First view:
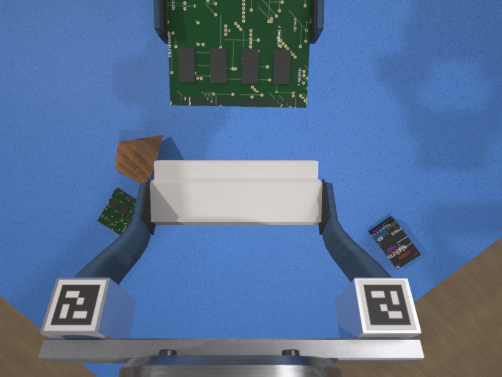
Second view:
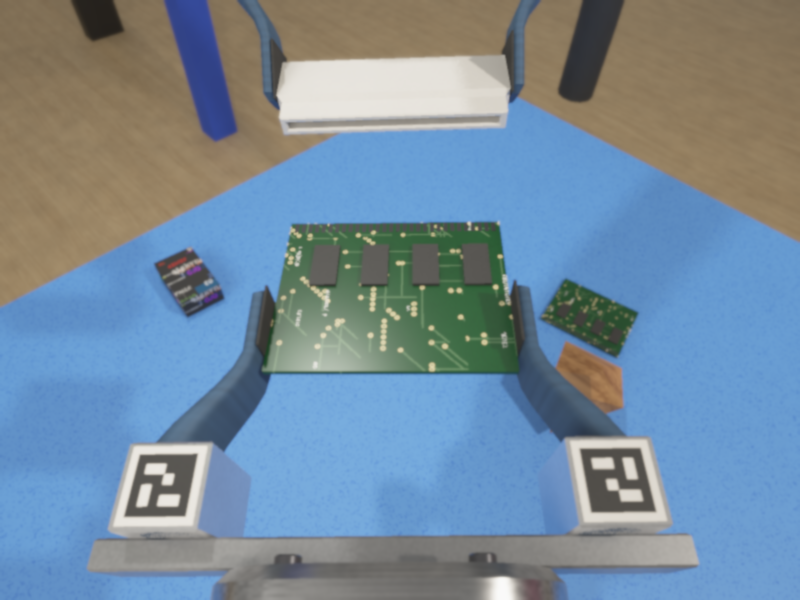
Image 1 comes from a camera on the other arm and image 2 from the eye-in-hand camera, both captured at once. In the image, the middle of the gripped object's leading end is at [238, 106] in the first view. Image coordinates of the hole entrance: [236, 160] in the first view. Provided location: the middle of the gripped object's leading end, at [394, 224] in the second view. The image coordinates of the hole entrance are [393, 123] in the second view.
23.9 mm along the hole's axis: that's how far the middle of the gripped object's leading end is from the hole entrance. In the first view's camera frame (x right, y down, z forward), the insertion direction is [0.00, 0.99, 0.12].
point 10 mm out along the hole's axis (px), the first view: [236, 136]
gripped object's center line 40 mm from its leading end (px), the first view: [239, 11]
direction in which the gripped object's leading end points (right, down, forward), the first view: [-0.02, 0.98, 0.21]
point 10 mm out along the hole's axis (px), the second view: [393, 147]
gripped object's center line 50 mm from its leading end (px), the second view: [389, 370]
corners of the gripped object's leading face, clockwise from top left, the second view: [295, 223], [495, 221], [495, 224], [296, 227]
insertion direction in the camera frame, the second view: [0.00, -0.85, 0.53]
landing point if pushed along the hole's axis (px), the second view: [394, 167]
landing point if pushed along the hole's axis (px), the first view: [238, 159]
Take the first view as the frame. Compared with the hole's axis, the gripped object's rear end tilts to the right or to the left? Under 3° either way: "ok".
ok
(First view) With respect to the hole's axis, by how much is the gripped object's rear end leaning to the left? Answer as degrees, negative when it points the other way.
-1
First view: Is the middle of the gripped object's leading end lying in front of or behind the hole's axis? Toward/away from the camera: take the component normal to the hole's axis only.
behind
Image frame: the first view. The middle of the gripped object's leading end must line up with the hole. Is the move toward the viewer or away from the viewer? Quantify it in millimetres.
toward, 17 mm
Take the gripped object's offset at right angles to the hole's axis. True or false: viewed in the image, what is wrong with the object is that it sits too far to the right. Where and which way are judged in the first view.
True
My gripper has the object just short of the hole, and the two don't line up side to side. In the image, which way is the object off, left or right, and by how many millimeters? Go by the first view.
Right, 1 mm
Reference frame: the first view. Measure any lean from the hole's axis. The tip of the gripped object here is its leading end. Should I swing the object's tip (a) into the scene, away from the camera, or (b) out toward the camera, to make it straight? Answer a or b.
b
